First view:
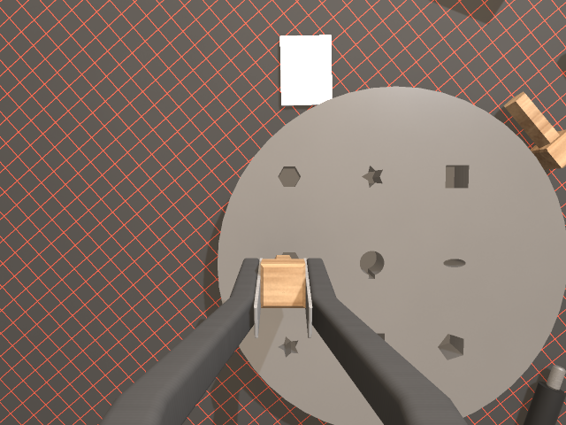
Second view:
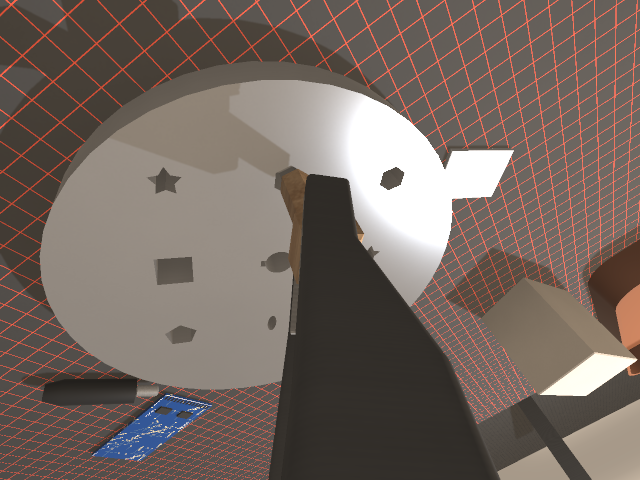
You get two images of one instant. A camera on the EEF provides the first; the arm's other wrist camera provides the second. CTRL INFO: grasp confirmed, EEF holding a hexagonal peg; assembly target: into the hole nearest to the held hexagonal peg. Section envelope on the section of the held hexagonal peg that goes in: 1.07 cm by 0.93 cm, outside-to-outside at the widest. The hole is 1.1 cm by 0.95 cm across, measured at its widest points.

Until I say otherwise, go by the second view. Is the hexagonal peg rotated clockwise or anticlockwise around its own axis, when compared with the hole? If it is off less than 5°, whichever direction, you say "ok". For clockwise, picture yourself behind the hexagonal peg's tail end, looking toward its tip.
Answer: ok
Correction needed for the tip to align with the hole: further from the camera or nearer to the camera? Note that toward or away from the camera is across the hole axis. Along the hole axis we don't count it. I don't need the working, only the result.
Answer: Further
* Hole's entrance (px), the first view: [289, 263]
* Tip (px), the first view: [283, 265]
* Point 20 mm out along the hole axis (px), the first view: [290, 272]
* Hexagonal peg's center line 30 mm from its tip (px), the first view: [283, 282]
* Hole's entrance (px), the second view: [289, 180]
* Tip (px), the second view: [295, 183]
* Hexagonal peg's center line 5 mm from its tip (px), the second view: [299, 192]
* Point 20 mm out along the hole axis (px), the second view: [304, 215]
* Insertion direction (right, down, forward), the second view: [-0.28, -0.63, 0.72]
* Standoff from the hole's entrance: 6.8 mm
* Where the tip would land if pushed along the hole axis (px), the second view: [290, 172]
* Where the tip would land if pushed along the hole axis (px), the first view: [283, 262]
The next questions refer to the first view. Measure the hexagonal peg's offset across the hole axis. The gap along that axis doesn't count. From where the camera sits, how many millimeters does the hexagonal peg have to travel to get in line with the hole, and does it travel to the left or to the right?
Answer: 2.8 mm, to the right
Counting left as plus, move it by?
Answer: -2.8 mm
